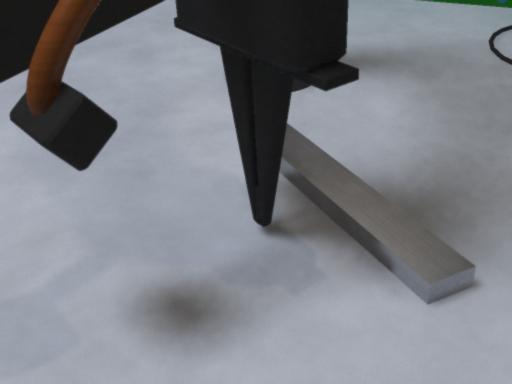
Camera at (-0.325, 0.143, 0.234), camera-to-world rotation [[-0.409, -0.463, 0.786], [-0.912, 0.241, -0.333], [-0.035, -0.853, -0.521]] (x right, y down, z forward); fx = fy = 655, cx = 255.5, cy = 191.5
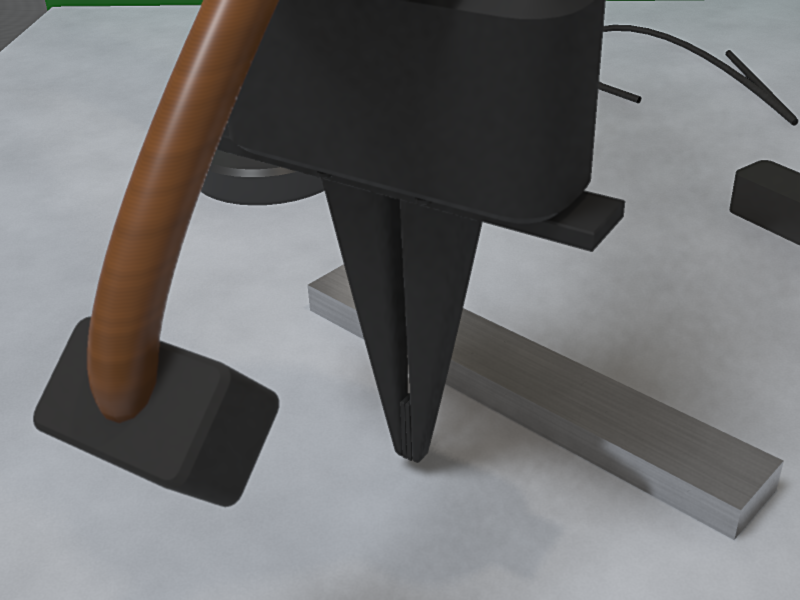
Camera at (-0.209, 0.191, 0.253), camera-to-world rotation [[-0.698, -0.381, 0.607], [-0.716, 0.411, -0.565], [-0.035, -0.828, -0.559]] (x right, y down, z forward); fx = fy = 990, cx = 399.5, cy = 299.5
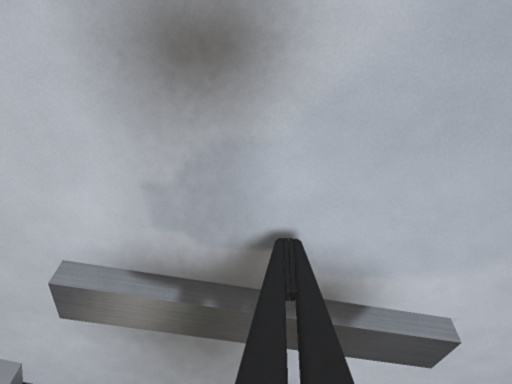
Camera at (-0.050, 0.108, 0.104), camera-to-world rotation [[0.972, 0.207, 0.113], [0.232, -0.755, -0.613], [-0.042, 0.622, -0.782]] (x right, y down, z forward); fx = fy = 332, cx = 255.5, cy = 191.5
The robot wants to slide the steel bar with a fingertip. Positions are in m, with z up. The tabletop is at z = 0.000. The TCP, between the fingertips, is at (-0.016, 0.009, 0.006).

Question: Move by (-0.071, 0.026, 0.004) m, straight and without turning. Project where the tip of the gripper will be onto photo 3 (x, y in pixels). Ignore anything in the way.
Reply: (112, 162)

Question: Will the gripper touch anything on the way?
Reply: No.

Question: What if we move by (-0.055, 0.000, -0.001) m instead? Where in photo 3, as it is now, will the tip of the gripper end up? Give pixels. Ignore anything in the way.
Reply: (157, 215)

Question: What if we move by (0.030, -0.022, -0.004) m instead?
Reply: (334, 278)
